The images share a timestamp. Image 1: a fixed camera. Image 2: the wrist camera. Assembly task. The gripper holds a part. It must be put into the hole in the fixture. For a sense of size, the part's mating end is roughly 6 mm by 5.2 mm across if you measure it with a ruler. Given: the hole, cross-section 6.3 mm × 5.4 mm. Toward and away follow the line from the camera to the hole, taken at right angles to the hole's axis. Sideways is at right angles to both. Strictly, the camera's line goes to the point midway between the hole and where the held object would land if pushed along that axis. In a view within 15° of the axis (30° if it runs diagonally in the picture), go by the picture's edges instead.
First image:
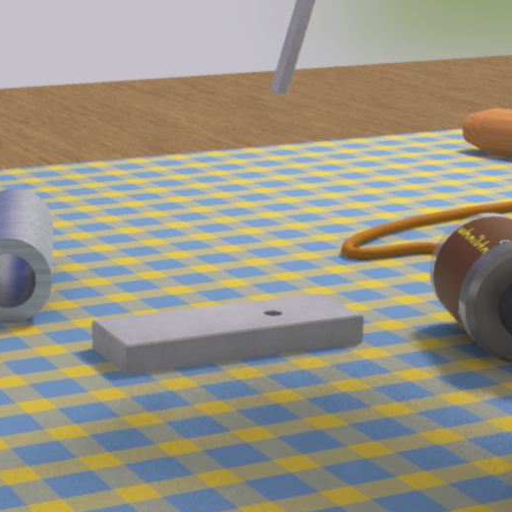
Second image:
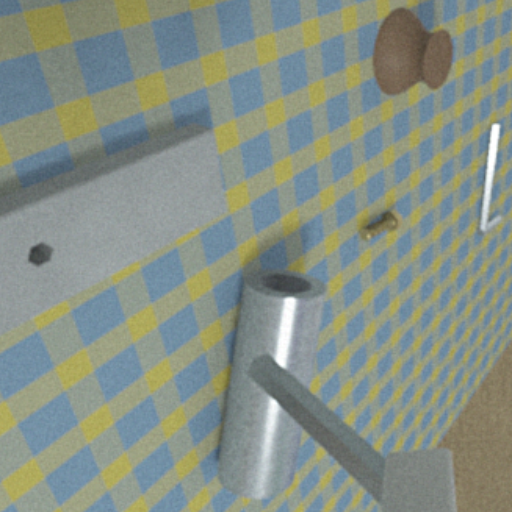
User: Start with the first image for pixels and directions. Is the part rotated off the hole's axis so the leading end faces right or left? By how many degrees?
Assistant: 15 deg left
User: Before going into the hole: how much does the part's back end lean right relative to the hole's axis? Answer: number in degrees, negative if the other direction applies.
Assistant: 15
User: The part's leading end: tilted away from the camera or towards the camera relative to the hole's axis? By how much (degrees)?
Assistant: 5 deg towards
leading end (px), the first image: [278, 93]
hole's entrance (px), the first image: [272, 313]
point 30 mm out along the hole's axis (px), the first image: [275, 221]
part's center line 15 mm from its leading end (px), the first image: [292, 45]
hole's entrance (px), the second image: [41, 254]
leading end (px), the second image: [260, 366]
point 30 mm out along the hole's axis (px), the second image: [121, 295]
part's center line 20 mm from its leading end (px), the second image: [321, 424]
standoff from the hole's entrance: 70.7 mm
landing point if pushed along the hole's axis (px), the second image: [41, 254]
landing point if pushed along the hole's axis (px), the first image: [272, 312]
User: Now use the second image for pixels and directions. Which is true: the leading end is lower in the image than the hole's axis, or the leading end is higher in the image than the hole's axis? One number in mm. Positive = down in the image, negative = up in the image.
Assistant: 0.1
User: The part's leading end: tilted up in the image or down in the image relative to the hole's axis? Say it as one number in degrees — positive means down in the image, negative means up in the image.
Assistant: -11
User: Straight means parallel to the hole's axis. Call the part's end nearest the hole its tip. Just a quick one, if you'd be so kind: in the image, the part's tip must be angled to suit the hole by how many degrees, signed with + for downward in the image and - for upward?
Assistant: +11°
